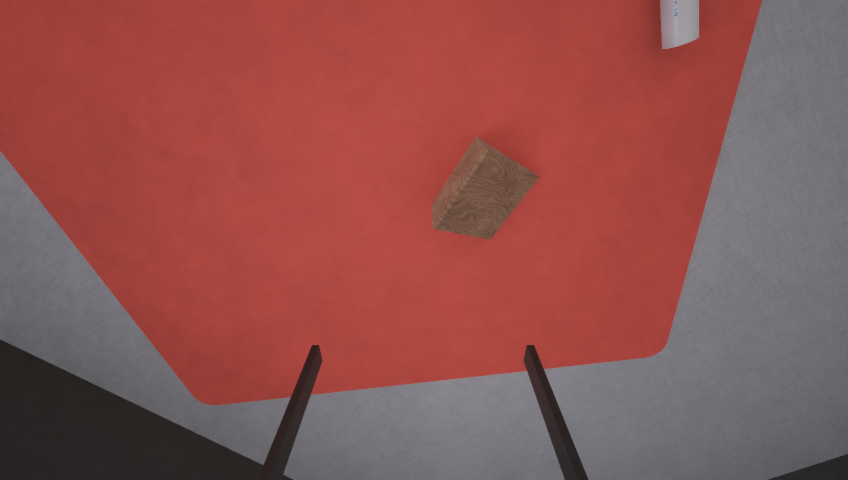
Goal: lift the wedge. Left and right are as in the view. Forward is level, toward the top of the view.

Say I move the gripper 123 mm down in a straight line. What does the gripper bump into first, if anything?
The wedge
